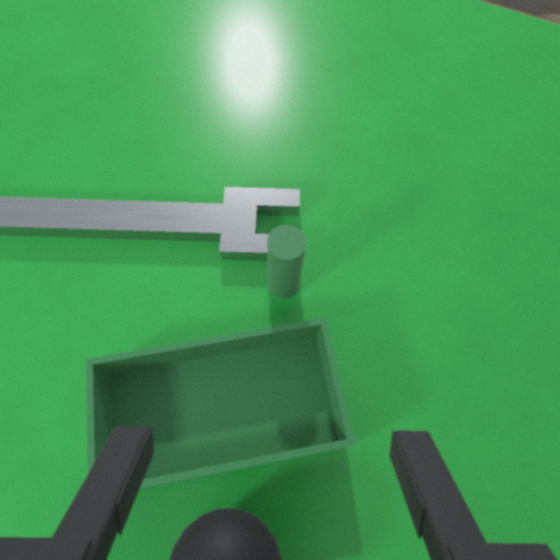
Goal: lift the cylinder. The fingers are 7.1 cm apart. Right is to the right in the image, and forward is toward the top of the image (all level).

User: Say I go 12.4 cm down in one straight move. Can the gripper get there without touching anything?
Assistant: No
